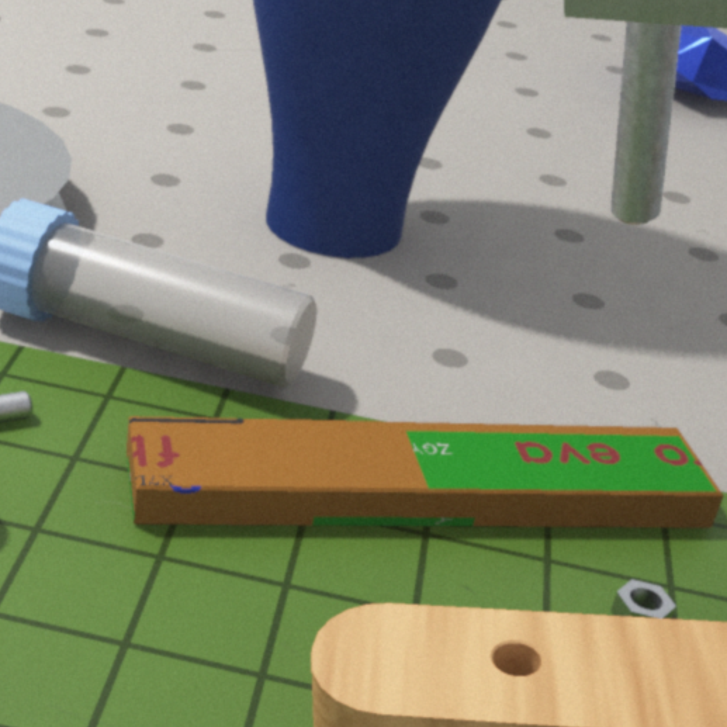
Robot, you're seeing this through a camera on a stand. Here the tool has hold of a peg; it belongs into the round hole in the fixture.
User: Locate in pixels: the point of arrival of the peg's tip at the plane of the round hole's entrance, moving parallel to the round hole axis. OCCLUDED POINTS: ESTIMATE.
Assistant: (583, 672)

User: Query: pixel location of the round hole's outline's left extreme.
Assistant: (492, 654)

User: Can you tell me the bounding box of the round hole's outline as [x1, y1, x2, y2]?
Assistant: [492, 641, 541, 674]

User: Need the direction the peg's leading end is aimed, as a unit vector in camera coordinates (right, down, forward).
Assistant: [0.09, 0.79, 0.60]

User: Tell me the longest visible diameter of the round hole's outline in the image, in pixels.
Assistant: 50 px

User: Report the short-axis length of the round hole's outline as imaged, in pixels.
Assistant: 33 px

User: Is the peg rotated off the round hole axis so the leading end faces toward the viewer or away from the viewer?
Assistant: Away

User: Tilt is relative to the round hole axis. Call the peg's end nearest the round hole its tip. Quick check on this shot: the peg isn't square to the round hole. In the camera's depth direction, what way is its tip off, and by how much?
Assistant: Away from the camera, 6°

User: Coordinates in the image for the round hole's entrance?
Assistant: (517, 657)

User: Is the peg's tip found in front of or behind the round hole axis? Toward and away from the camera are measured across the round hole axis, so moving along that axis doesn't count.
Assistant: In front

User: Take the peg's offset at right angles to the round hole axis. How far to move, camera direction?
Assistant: 1.3 mm away from the camera.
